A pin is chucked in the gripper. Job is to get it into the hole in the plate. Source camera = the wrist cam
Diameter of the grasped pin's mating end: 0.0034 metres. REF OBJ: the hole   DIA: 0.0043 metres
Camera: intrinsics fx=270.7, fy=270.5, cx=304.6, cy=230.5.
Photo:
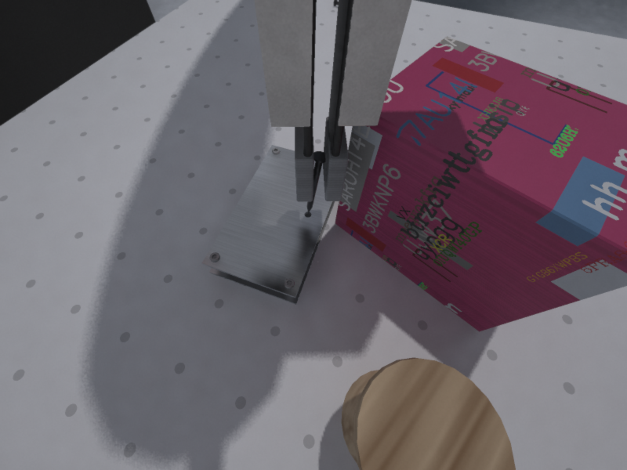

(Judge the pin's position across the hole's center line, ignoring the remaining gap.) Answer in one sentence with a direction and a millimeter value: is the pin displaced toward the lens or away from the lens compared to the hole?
It is displaced 5 mm toward the lens.
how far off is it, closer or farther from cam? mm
closer, 5 mm
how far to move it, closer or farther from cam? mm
farther, 5 mm
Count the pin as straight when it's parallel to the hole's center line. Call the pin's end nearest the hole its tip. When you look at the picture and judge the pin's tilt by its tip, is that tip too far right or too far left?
The tip is too far left.
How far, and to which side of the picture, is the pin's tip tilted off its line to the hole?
7.5° to the left
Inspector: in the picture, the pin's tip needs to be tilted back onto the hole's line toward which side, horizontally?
Right
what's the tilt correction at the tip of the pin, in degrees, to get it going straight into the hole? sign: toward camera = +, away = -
-8.6°
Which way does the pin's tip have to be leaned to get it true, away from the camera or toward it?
Away
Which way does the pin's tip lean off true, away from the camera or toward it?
Toward
